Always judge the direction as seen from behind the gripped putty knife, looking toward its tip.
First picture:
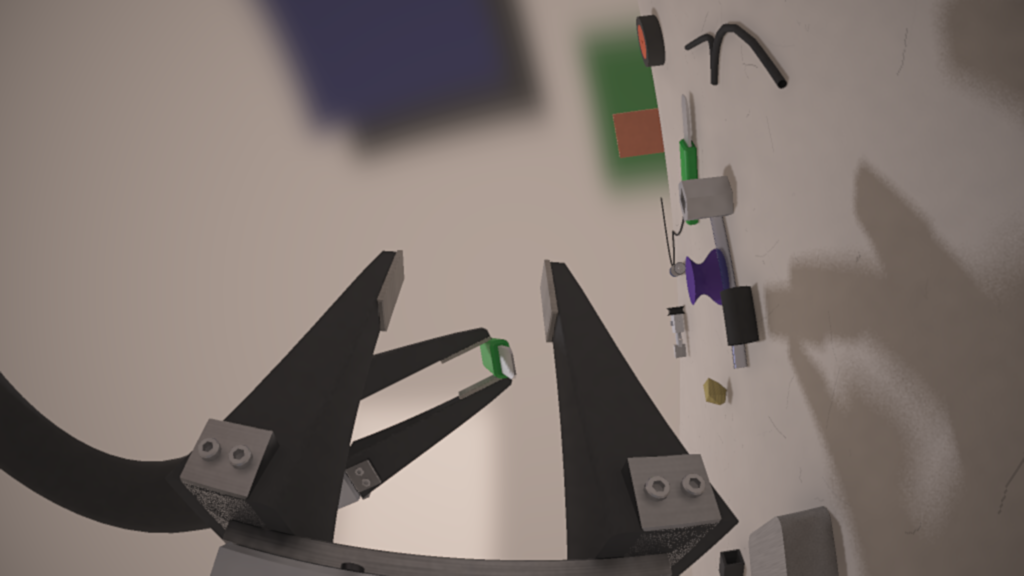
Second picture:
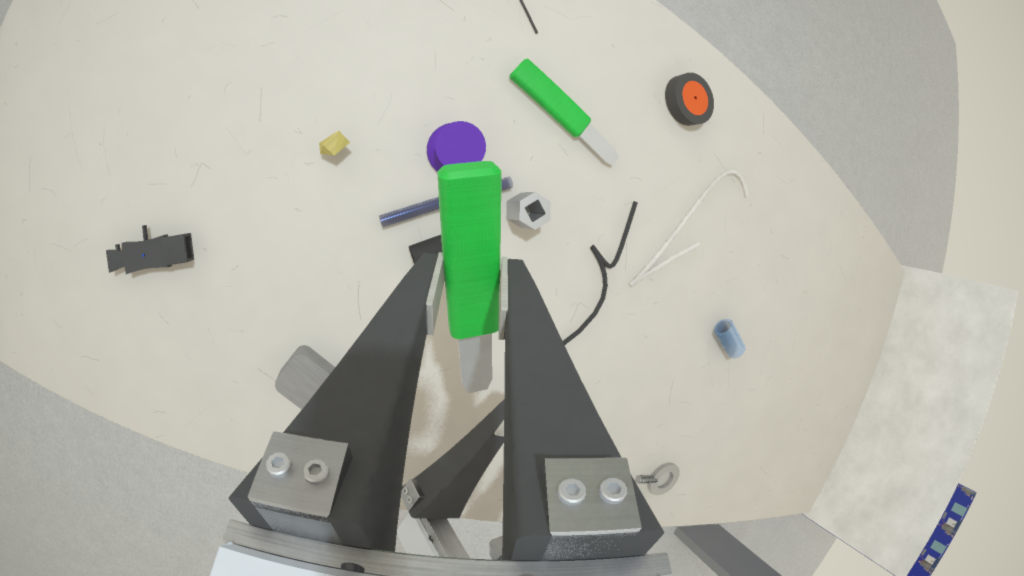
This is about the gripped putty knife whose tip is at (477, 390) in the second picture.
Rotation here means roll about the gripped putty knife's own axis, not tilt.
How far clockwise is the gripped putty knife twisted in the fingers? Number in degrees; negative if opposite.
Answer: -17

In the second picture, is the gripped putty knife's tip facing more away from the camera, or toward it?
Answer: away
